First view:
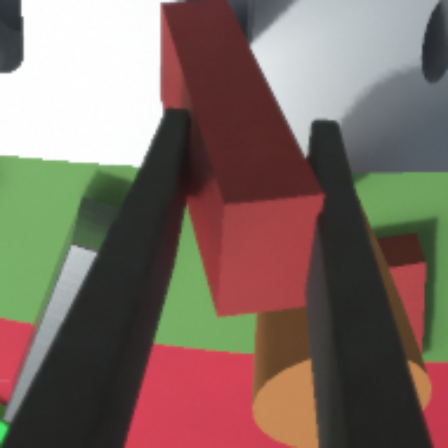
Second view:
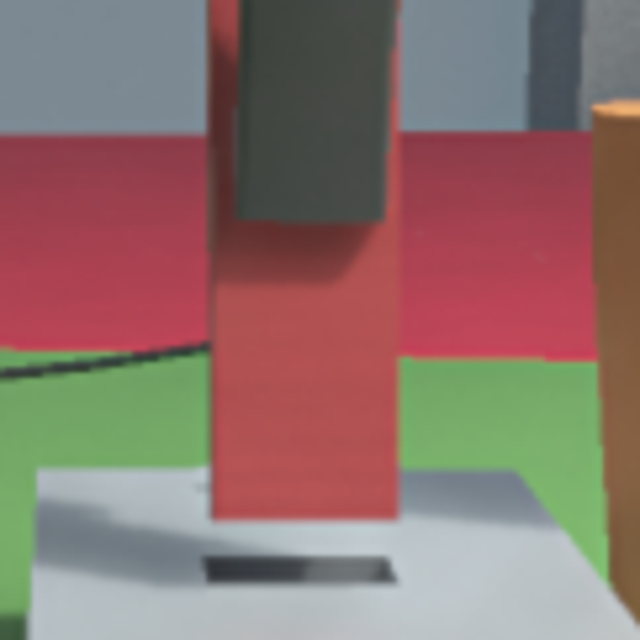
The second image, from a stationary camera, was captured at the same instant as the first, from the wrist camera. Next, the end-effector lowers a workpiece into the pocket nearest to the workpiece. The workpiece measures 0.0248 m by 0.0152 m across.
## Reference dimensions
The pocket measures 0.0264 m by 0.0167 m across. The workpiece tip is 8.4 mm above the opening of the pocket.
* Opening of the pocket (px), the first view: (217, 34)
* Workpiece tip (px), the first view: (192, 49)
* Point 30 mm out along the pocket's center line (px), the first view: (216, 99)
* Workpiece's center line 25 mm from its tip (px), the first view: (212, 105)
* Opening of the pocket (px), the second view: (299, 569)
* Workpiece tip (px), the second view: (302, 520)
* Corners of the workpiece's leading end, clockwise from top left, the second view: (208, 519), (386, 518), (399, 520), (214, 521)
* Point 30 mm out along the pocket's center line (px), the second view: (303, 356)
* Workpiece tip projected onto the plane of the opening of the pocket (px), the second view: (301, 579)
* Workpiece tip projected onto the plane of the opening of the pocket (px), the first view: (193, 32)
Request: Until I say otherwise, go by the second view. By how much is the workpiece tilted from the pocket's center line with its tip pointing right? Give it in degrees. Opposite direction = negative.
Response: 1.3
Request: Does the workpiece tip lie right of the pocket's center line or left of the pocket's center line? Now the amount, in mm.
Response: 0.3 mm right
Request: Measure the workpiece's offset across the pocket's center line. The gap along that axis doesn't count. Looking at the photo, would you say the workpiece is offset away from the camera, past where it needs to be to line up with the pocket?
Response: No
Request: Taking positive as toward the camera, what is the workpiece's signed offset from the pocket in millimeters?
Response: +5.9 mm
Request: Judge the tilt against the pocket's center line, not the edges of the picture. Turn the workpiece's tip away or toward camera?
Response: away
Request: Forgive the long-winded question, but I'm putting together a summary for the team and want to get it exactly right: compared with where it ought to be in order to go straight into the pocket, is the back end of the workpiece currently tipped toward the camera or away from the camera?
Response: Away
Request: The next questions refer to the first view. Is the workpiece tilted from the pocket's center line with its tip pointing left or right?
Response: Left
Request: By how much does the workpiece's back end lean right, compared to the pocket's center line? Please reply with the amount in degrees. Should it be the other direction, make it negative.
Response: 11.5
